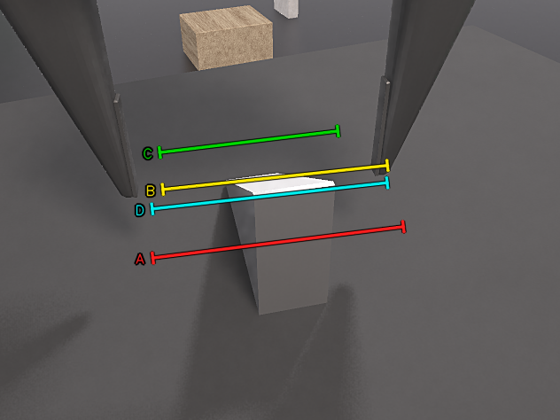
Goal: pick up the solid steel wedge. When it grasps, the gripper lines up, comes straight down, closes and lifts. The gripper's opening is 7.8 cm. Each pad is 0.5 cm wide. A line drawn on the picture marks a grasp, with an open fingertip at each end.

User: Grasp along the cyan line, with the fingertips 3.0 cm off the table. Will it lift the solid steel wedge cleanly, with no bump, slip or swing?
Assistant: Yes.
